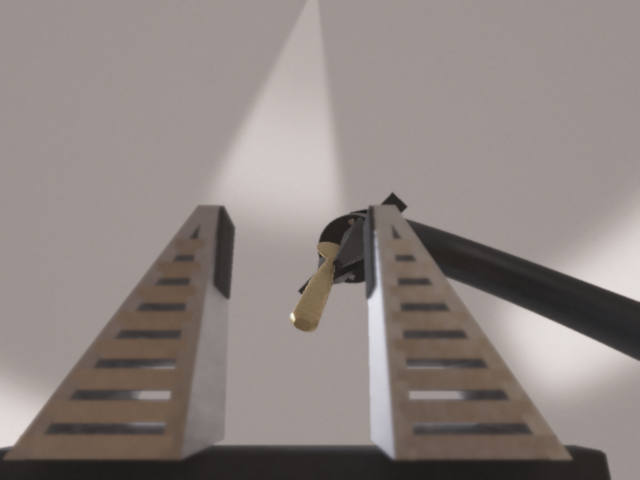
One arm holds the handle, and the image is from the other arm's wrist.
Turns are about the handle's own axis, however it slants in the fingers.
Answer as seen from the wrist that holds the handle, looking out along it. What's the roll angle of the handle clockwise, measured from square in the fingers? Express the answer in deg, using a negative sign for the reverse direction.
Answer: 20

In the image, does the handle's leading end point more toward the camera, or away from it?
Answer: toward

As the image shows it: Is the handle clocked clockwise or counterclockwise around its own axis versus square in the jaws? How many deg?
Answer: 20° counterclockwise

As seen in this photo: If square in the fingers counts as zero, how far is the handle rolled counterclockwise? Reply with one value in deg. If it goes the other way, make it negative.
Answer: 20
